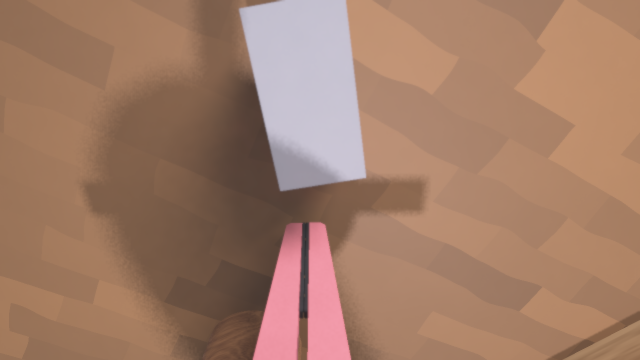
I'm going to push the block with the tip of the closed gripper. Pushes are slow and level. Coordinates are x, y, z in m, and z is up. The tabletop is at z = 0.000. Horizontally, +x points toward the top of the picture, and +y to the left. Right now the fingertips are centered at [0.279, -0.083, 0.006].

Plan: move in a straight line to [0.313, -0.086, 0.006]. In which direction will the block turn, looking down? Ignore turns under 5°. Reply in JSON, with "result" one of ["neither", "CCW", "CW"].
{"result": "neither"}

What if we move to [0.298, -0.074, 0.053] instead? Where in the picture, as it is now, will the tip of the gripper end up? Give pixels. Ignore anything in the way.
[263, 254]

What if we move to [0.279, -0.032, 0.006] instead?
[183, 227]

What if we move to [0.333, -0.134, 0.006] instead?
[447, 92]
